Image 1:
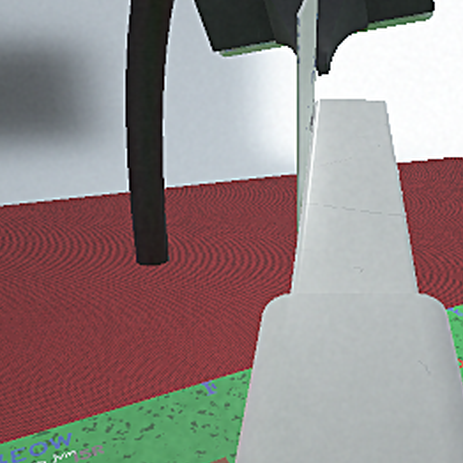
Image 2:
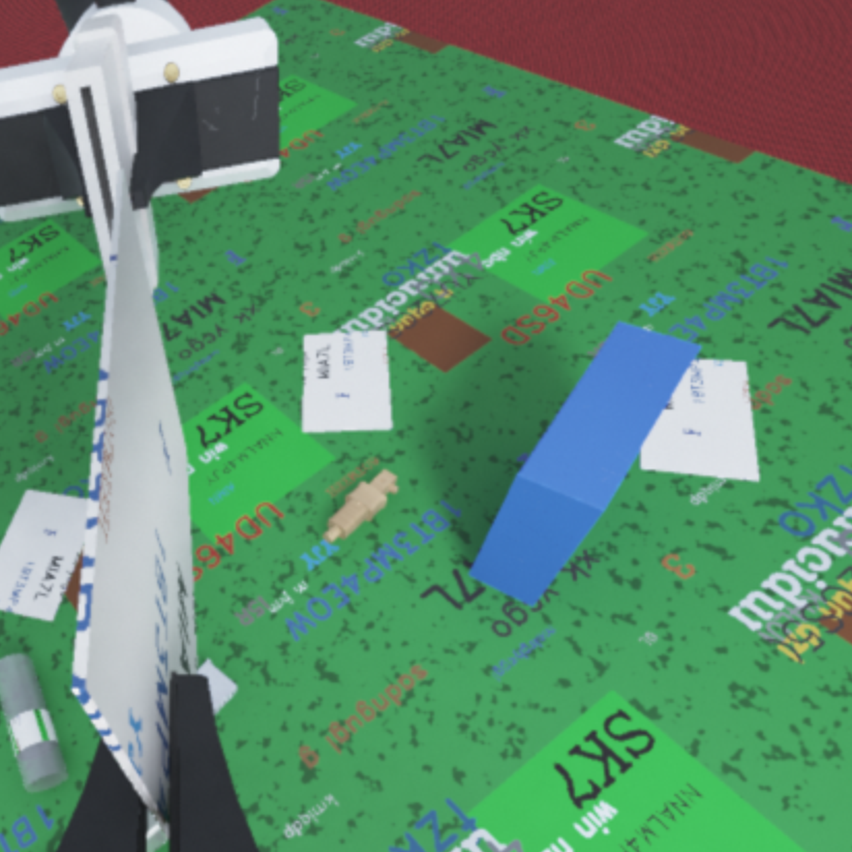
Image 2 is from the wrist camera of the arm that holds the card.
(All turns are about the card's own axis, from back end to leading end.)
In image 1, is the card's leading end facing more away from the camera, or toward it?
Toward

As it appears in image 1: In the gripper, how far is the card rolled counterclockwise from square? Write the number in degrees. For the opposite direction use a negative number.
-13

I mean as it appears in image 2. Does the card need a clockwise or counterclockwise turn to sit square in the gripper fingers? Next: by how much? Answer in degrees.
Clockwise, 13°

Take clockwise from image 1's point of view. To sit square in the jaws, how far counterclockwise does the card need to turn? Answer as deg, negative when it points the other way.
13
